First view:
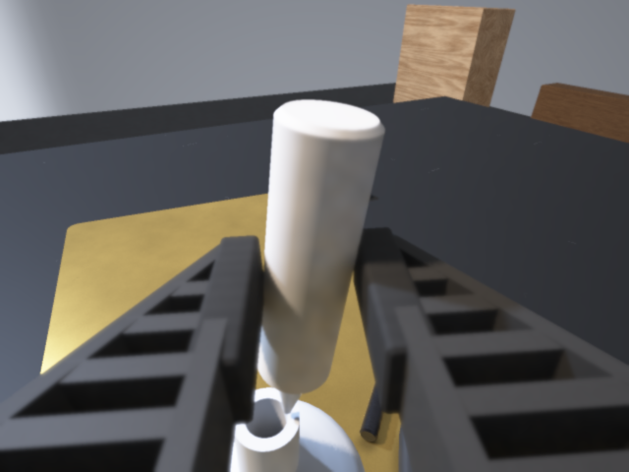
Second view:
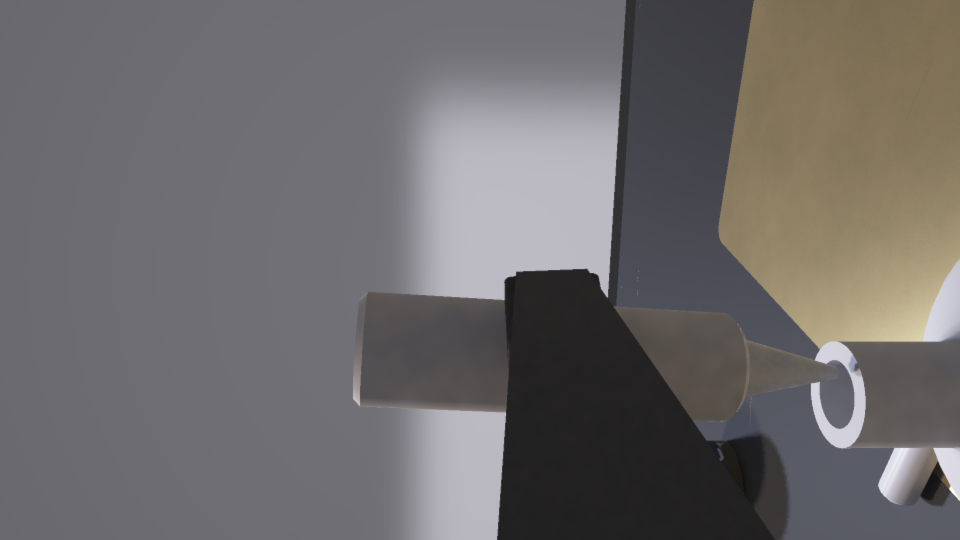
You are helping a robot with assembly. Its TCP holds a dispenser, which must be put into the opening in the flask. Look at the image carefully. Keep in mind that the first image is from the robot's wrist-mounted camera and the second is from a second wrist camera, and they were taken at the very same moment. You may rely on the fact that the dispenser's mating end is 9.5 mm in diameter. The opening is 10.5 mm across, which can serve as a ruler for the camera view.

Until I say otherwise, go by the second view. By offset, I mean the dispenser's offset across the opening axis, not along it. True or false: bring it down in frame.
True
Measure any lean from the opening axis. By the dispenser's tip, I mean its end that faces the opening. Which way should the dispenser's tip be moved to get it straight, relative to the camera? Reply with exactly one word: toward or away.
toward
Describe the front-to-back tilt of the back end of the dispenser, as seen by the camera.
Leaning toward the camera
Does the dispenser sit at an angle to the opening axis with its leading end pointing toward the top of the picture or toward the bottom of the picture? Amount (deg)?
Down, 3°
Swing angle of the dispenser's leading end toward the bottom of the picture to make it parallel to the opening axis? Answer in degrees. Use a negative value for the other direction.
-3
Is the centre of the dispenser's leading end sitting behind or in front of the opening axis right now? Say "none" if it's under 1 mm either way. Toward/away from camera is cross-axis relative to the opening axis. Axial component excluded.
In front
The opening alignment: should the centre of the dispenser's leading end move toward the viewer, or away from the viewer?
Away
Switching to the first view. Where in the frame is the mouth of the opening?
[266, 417]
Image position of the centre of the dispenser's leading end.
[287, 410]
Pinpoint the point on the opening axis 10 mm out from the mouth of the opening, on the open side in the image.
[264, 391]
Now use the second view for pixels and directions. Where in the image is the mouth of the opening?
[836, 394]
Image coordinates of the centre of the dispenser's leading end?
[834, 372]
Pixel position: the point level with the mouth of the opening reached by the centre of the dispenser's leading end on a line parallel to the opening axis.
[848, 372]
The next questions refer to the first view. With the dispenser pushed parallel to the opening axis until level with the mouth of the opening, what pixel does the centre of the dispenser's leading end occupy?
[287, 415]
